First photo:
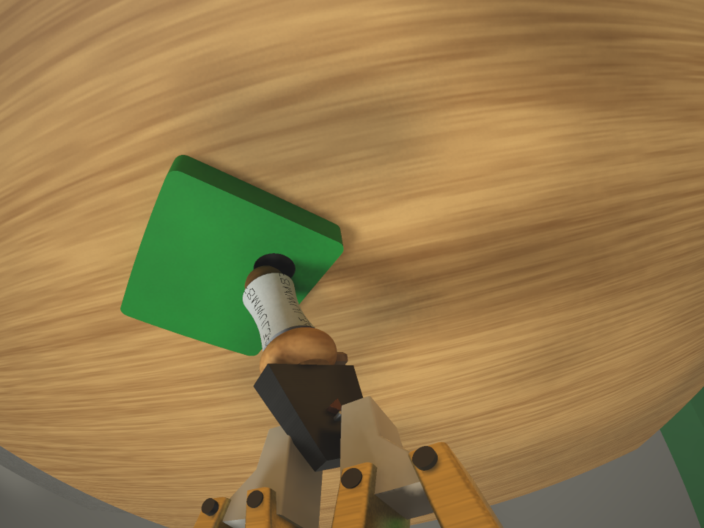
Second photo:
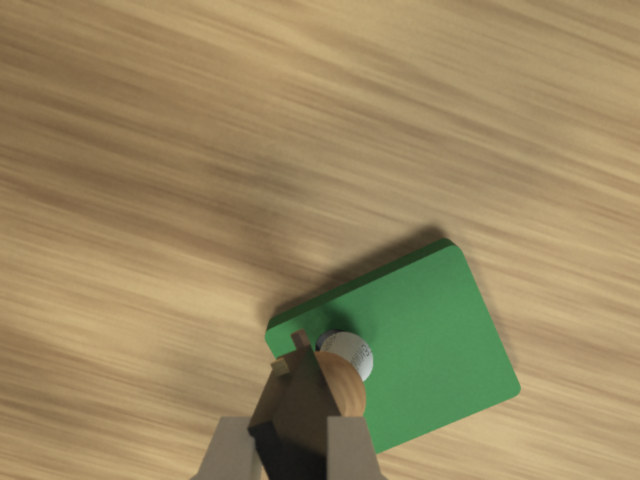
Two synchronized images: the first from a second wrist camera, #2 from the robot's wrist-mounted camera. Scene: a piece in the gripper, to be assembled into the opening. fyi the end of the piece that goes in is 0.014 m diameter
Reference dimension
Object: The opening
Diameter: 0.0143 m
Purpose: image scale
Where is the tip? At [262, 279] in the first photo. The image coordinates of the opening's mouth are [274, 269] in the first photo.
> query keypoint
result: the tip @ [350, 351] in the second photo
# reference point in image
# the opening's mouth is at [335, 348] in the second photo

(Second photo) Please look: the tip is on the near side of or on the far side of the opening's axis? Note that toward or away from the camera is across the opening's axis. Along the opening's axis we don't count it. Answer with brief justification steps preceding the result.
The second photo: tip at [350, 351], opening at [335, 348]
The first photo: tip at [262, 279], opening at [274, 269]
Let g be the gap along the axis, d the offset away from the second photo's camera, and s the offset to the right in the second photo
s ≈ 5.0 mm
In the second photo it looks 1.4 mm out along the axis: 0.47 g + 0.88 d - 0.03 s = 1.4
In the first photo it looks 3.6 mm out along the axis: 0.69 g - 0.53 d + 0.5 s = 3.6
Solving: g = 2.1 mm, d = 0.6 mm
=> far side
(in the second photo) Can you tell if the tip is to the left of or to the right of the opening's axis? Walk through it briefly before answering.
Tip at [350, 351], opening at [335, 348]
Gap along the axis ≈ 2.0 mm
Pushed straight in, it lands at [350, 348]
Its miss has a component of 14.3 px right
Scale that way ≈ 2.83 px/mm
Offset = 14.3 / 2.83 = 5.1 mm
=> right
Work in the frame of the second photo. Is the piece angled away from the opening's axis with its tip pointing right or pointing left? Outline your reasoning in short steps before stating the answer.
Tip at [350, 351]
50 mm back along its center line: [307, 417]
If it were straight, that would be at [364, 453]
The difference has a component of 52.8 px left
At about 4.16 px/mm, that's 52.8 / 4.16 = 12.7 mm
Its back end leans asin(12.7 / 50) = 15° that way, so its tip points right
=> right
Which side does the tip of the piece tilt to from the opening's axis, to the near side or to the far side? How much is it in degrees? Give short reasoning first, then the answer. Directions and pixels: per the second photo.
Tip at [350, 351]
50 mm back along its center line: [307, 417]
If it were straight, that would be at [364, 453]
The difference has a component of 33.9 px to the near side
At about 3.59 px/mm, that's 33.9 / 3.59 = 9.4 mm
Its back end leans asin(9.4 / 50) = 11° that way, so its tip points to the far side
=> 11° to the far side
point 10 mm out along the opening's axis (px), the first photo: [273, 289]
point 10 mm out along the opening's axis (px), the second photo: [337, 362]
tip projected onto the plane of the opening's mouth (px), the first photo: [262, 274]
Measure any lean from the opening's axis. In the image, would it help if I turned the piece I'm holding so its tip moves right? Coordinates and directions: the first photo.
Yes
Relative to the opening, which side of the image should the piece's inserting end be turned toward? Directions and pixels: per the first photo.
Right
